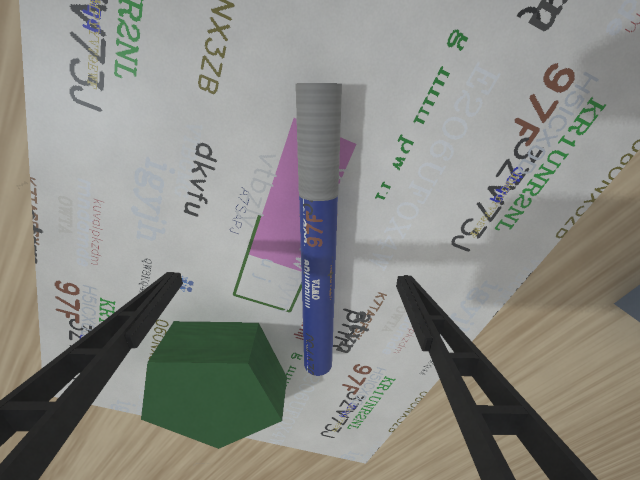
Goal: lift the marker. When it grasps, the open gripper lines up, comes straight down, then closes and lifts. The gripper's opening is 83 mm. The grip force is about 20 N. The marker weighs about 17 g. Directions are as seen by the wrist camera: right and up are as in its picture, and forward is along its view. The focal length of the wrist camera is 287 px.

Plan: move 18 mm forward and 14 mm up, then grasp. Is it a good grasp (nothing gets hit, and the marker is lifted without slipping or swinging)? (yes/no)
yes

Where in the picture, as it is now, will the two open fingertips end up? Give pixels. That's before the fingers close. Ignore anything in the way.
(201, 242) and (386, 245)

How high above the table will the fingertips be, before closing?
7 mm
